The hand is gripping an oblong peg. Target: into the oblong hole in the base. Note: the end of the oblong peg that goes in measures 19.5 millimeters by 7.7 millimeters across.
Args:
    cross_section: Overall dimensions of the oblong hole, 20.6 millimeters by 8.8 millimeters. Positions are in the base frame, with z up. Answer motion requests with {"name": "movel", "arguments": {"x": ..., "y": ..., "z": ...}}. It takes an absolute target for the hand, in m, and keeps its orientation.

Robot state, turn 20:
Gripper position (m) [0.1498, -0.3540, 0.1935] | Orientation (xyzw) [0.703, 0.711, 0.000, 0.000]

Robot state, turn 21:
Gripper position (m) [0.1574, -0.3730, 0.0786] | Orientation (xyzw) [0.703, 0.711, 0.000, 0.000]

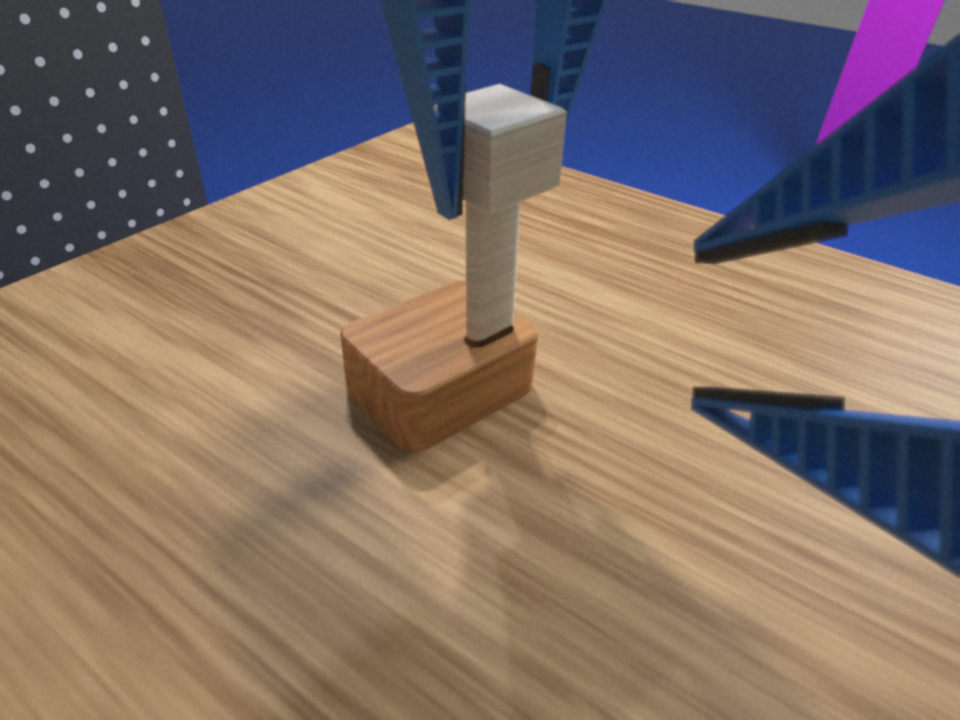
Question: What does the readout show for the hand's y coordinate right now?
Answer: -0.3730
